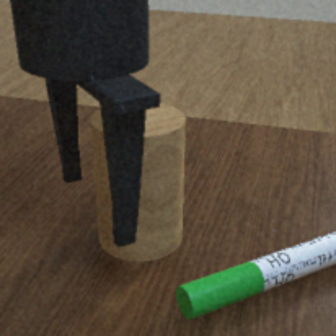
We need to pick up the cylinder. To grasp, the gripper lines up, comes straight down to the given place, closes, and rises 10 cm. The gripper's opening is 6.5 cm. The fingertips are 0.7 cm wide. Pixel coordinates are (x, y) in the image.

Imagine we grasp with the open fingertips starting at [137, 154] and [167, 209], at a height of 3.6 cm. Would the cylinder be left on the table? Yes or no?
No
